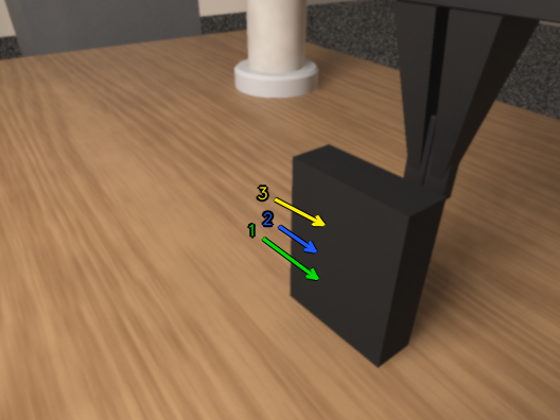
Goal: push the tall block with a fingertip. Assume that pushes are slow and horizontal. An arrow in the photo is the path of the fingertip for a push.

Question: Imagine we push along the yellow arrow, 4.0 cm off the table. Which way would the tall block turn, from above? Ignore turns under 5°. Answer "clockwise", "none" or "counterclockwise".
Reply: none
